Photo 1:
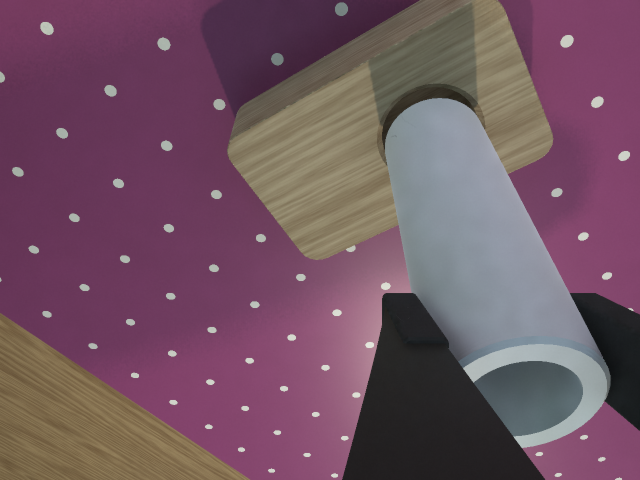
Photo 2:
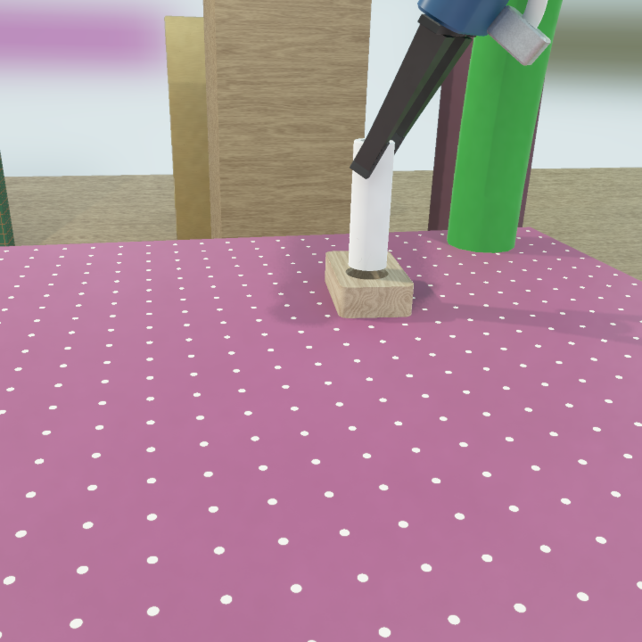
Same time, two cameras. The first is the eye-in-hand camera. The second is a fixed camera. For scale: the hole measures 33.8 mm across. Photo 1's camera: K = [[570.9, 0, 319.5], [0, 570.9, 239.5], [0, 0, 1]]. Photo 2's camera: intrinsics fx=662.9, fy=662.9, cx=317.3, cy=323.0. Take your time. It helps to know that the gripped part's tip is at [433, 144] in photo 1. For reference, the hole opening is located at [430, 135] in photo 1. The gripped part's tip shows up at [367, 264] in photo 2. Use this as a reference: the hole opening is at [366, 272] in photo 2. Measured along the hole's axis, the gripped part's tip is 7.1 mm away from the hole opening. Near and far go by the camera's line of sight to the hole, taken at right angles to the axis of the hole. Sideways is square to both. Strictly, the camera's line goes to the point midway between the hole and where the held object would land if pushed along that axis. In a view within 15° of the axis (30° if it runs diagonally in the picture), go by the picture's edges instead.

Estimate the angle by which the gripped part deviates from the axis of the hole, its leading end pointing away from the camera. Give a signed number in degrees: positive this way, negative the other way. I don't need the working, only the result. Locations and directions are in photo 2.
0
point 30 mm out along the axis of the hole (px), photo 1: [445, 178]
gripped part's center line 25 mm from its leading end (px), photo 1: [446, 182]
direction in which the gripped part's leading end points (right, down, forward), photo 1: [0.00, -0.60, 0.80]
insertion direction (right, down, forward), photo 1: [0.00, -0.59, 0.80]
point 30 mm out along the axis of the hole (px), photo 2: [368, 239]
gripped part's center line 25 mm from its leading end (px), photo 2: [368, 237]
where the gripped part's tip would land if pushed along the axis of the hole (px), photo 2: [366, 272]
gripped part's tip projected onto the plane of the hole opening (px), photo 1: [430, 135]
